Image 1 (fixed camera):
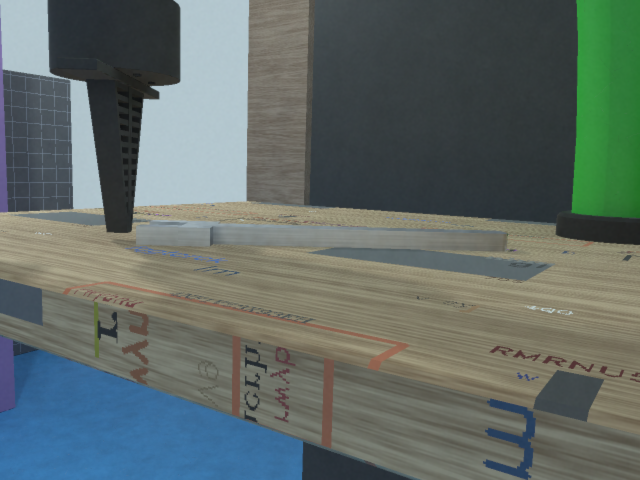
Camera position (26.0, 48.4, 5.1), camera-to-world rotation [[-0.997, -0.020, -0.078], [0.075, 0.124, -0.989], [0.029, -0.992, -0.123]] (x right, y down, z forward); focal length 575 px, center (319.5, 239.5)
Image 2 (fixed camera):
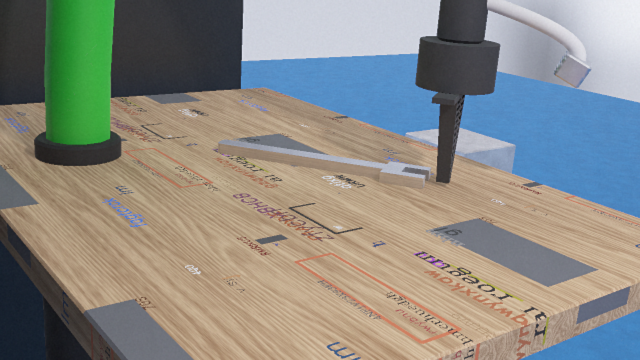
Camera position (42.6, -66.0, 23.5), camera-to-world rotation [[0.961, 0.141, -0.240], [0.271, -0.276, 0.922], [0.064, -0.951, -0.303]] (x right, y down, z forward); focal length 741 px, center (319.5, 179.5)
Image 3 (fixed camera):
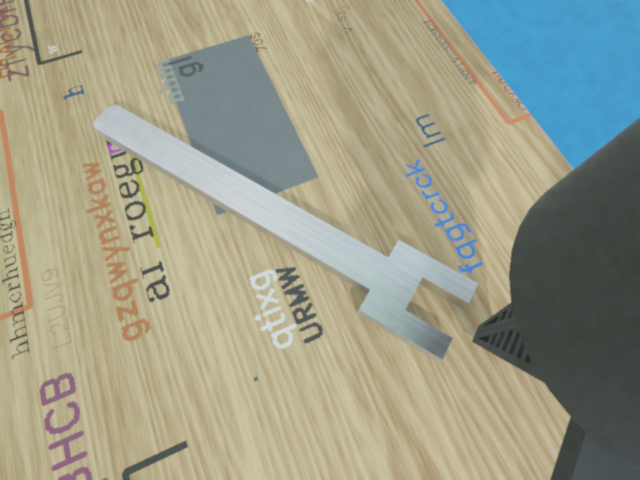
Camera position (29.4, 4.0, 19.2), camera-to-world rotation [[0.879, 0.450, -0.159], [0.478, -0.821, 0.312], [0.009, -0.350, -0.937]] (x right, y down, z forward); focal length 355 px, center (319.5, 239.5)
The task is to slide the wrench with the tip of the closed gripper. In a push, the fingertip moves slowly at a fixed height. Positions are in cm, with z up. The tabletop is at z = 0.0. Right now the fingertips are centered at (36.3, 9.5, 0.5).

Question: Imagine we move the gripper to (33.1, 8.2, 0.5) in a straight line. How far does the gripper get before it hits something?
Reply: About 1.2 cm
